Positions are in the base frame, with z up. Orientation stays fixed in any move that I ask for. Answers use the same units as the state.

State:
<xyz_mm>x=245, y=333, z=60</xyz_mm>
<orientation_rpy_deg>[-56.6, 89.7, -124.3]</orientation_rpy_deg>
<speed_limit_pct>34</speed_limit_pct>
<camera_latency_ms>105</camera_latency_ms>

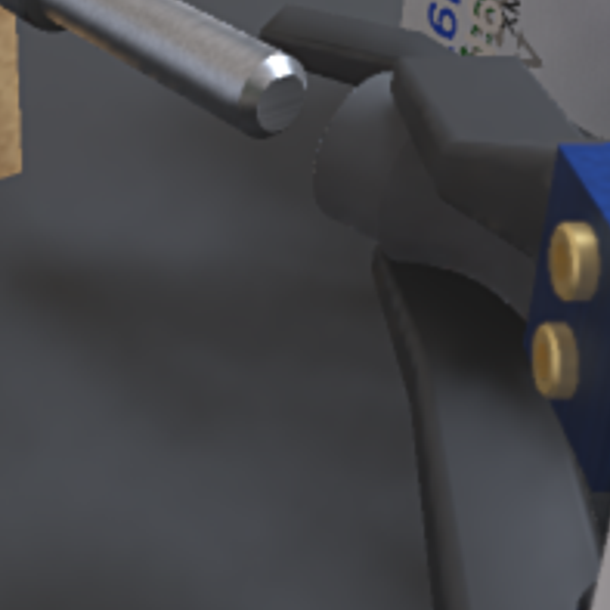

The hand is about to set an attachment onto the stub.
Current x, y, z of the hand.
x=245, y=333, z=60
